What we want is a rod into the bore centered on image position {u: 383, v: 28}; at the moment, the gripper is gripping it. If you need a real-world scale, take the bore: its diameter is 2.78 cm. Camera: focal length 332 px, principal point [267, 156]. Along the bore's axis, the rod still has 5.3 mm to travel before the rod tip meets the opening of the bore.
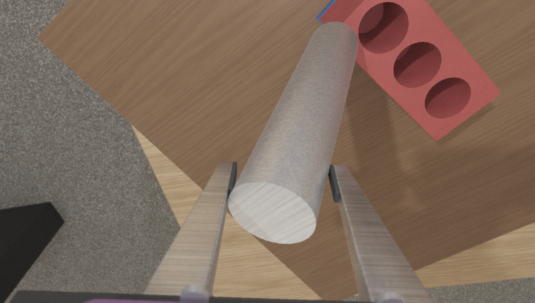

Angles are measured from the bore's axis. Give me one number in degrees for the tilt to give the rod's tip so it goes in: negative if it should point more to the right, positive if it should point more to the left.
+16°
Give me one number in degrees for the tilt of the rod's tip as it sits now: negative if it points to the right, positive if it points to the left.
-16°
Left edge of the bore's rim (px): [358, 28]
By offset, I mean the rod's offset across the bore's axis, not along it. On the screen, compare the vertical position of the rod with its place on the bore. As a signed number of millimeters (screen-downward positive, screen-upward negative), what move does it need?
-8.2 mm
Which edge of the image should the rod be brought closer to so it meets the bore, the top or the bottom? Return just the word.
top
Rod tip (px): [333, 46]
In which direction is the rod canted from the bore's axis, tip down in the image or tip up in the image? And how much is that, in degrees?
Up, 8 degrees
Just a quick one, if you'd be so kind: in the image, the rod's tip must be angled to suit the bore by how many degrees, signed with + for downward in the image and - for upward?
+8°
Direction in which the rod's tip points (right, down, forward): [0.29, -0.64, 0.71]
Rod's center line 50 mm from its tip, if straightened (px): [350, 76]
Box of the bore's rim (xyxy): [358, 1, 408, 53]
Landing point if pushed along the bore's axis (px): [332, 43]
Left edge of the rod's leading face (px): [310, 43]
